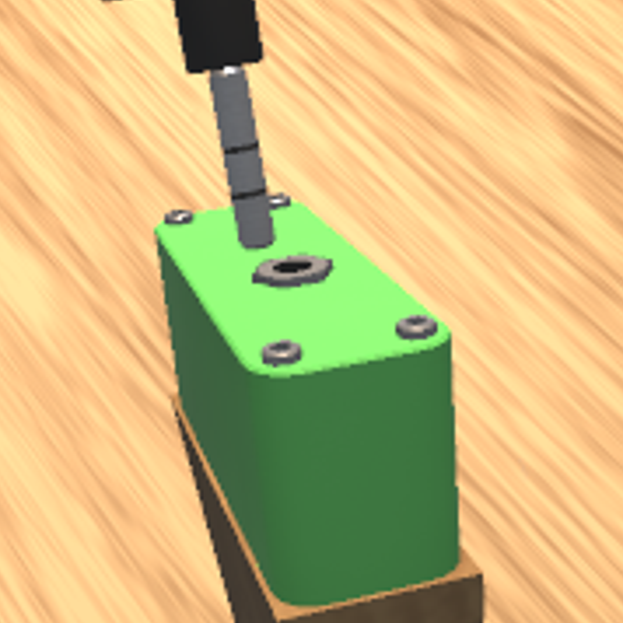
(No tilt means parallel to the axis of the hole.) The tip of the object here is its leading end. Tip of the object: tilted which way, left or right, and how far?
4° to the right
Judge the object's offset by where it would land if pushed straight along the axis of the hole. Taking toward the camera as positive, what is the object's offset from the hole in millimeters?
-4 mm
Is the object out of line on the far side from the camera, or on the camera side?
On the far side from the camera, 4 mm.
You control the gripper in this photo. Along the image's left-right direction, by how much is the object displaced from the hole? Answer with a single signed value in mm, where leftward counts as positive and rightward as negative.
+5 mm
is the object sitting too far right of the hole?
no
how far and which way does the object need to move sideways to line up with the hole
5 mm right
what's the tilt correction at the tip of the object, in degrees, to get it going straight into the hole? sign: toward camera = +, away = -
-6°
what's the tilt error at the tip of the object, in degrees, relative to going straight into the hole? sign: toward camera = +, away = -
+6°
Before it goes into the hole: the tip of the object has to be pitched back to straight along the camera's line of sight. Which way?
Away from the lens
